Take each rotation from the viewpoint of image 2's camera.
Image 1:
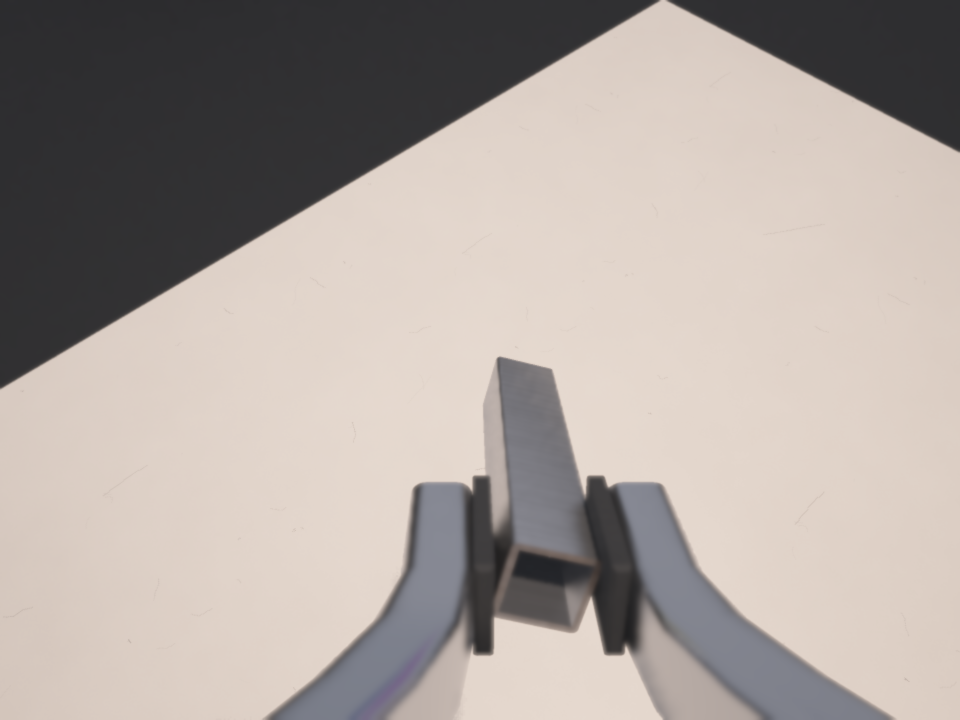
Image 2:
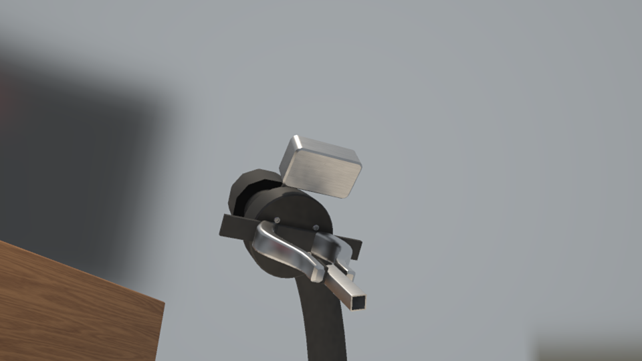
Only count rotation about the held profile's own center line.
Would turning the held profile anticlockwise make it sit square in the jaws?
No

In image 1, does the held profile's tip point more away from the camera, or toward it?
Away
